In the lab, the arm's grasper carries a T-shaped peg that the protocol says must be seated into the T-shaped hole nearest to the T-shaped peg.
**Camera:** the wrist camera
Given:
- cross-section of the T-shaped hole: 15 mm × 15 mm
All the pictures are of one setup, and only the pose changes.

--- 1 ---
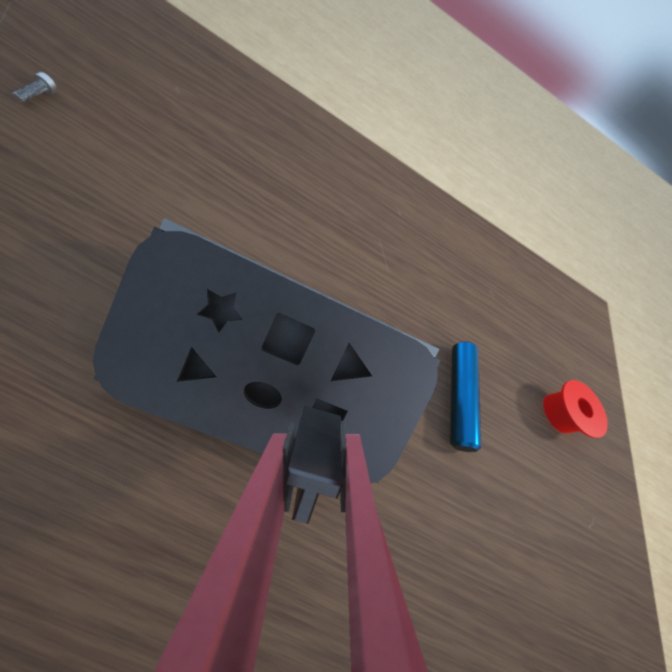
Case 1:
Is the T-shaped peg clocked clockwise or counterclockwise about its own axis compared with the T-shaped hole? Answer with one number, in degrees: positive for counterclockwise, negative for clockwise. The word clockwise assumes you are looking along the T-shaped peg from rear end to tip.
+8
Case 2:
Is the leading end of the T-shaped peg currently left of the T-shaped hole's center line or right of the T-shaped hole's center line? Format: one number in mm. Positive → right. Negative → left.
-3.8
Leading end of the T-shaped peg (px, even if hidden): (316, 426)
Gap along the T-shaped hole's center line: 11.0 mm

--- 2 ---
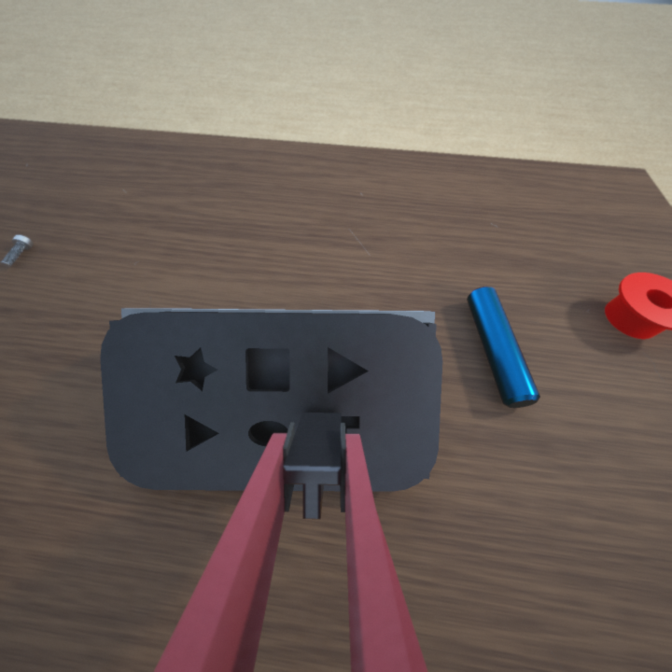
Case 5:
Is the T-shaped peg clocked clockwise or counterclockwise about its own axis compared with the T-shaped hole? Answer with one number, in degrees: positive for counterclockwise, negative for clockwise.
0
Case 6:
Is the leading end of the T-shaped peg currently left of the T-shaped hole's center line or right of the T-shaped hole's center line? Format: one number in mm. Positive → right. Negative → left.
-7.4
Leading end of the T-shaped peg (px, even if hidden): (321, 430)
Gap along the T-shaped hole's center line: 1.5 mm

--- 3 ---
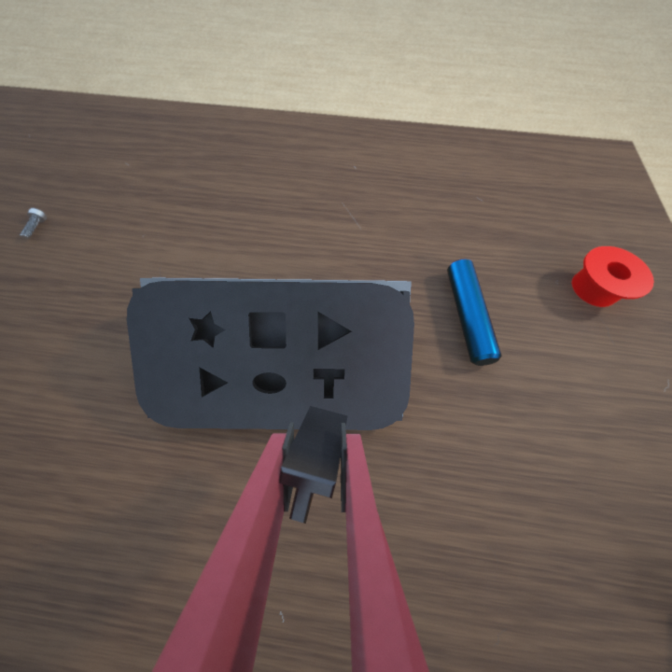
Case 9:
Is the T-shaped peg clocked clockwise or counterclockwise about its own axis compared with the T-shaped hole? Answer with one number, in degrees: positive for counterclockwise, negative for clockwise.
-12
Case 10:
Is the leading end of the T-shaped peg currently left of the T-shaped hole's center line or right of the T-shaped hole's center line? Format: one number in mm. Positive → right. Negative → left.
-0.4
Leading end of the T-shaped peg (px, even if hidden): (325, 427)
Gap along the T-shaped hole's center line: 28.5 mm

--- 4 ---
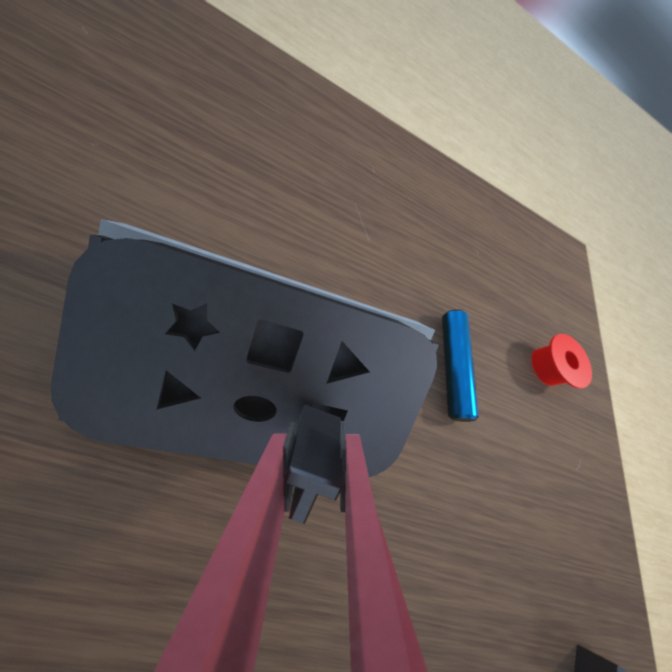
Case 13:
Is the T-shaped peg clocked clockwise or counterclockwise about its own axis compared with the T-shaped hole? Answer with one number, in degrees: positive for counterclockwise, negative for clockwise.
-3
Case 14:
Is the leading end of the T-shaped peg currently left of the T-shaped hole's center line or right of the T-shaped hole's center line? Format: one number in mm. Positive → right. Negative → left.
-3.9
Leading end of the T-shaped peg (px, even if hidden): (315, 426)
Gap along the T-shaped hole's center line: 4.0 mm

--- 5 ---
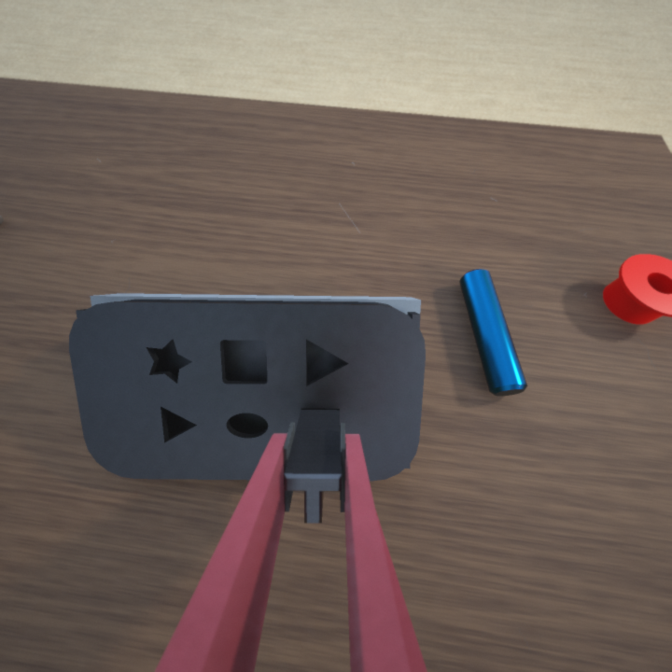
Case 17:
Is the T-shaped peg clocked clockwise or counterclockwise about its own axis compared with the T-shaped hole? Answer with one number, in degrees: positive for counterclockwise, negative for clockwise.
0
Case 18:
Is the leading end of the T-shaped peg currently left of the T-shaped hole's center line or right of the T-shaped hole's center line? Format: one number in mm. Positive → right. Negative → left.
0.0
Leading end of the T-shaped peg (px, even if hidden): (320, 426)
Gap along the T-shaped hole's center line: 0.1 mm

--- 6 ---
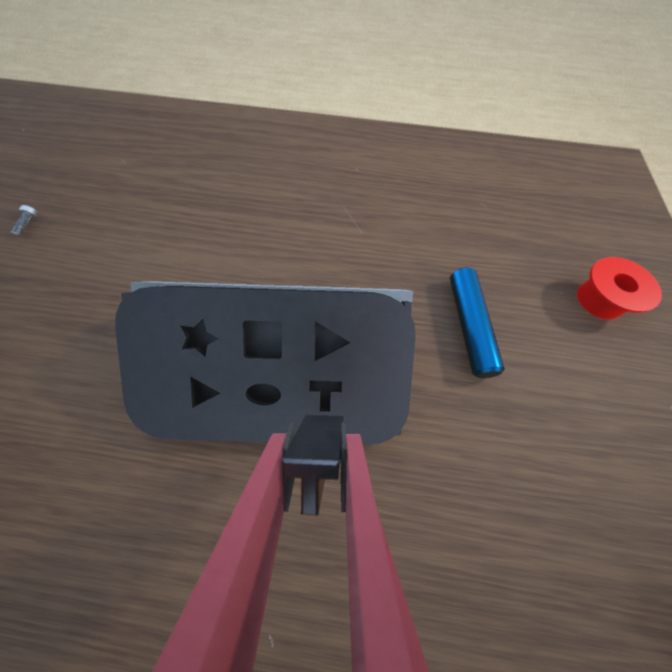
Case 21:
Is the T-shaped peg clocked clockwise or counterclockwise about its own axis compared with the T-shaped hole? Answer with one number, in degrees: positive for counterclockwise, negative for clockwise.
+1
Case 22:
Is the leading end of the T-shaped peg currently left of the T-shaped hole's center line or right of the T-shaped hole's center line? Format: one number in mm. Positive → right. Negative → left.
+0.8
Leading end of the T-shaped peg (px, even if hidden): (324, 433)
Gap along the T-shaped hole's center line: 22.3 mm

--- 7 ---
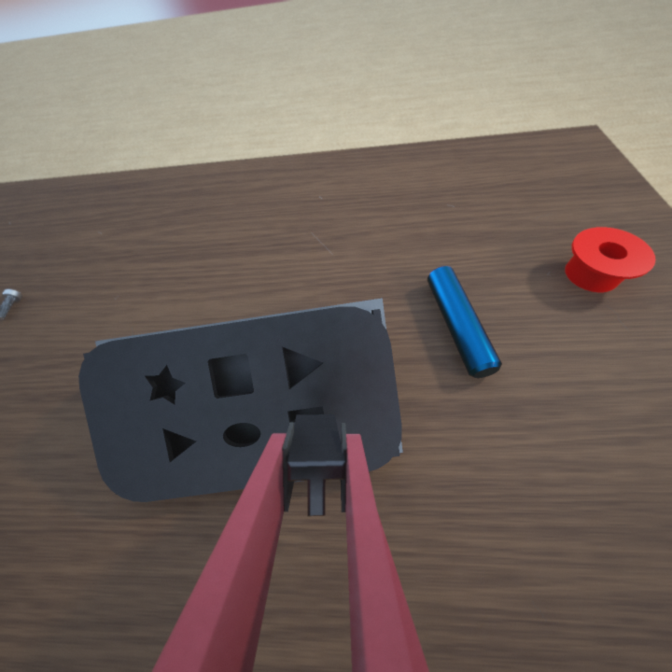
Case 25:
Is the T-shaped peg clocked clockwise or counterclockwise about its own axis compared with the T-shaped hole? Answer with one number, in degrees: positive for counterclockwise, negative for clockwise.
-9
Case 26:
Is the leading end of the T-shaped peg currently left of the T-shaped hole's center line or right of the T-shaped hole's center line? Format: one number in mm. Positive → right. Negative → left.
+3.6
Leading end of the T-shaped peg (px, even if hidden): (315, 432)
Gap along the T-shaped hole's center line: 9.2 mm
